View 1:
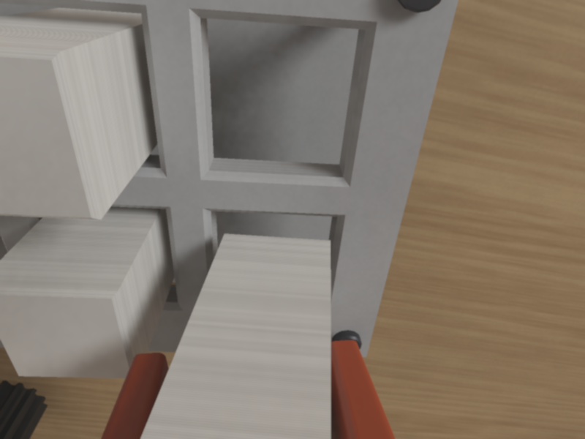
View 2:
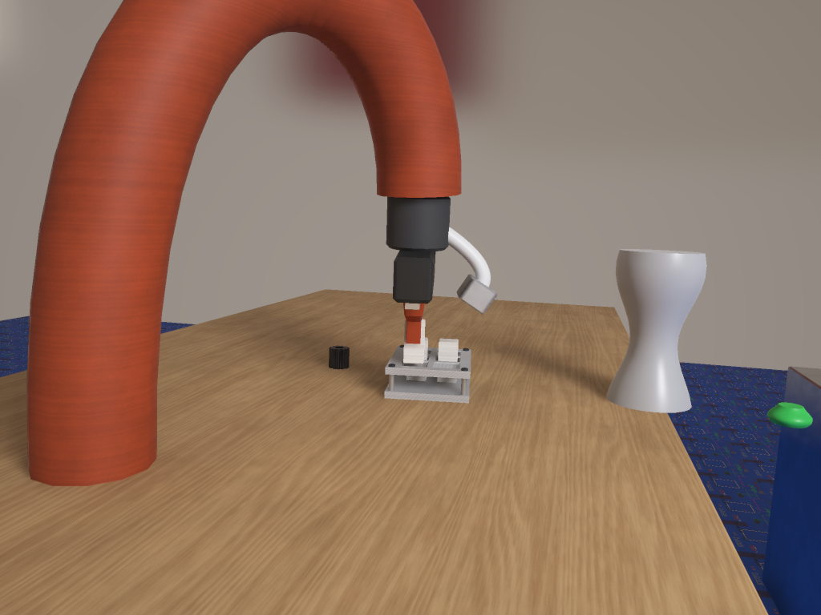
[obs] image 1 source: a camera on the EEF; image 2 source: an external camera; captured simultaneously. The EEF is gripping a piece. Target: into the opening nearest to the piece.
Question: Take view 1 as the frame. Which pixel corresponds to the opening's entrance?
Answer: [272, 267]

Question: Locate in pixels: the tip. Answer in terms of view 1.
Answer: [277, 275]

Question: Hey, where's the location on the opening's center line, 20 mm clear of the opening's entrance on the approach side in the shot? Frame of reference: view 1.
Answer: [268, 354]

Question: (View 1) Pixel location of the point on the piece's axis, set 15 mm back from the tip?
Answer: [266, 337]

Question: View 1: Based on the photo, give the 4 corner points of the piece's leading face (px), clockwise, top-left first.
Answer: [229, 234], [326, 241], [320, 311], [235, 305]

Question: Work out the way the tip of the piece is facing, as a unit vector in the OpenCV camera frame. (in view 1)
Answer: [0.08, -0.54, 0.84]

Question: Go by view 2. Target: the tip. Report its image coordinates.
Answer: [413, 362]

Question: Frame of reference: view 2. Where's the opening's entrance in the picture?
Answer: [414, 363]

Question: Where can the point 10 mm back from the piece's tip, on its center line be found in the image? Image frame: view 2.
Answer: [414, 352]

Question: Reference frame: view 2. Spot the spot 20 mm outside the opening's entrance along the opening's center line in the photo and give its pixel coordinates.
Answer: [415, 342]

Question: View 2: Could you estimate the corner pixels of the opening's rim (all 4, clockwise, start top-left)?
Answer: [404, 360], [427, 361], [425, 366], [401, 365]

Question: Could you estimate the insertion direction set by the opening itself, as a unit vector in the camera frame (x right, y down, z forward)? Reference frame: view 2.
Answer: [-0.04, 0.99, 0.15]

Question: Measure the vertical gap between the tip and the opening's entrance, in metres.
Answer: 0.001

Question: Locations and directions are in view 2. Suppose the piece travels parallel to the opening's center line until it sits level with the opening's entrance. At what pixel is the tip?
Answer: [413, 363]

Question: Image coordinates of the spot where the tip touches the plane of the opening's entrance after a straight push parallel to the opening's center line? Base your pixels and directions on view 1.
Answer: [277, 271]

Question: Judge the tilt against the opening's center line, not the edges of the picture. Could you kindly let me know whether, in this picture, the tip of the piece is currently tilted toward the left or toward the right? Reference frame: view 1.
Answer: The tip is tilted toward the right.

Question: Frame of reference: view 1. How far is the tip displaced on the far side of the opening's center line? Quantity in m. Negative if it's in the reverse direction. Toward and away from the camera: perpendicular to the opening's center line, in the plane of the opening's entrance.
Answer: 0.001

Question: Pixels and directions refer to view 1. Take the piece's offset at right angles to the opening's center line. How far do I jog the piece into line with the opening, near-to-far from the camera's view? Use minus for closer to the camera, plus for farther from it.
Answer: -1 mm

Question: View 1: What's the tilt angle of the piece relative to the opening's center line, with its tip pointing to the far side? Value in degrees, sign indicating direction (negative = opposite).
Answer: 0

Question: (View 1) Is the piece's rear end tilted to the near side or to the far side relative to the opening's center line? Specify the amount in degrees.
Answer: 0°

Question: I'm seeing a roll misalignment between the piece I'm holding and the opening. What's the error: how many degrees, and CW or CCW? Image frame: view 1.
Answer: 3° CCW

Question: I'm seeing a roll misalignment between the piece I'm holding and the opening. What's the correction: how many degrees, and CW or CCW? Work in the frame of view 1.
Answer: 3° CW

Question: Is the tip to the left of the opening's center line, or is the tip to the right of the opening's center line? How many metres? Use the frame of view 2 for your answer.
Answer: 0.001 m left
